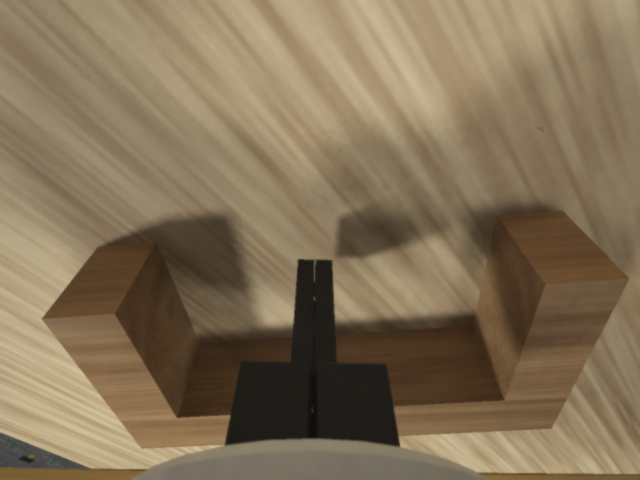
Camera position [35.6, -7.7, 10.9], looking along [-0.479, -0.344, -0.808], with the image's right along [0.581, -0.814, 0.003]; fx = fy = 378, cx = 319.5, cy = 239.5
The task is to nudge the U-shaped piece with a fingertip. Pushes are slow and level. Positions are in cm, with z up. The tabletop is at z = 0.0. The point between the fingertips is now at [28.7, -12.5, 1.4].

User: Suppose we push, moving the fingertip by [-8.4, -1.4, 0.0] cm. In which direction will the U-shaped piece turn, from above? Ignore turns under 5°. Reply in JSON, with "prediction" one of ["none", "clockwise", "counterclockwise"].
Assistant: {"prediction": "counterclockwise"}

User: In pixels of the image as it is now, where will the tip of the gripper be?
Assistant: [233, 404]
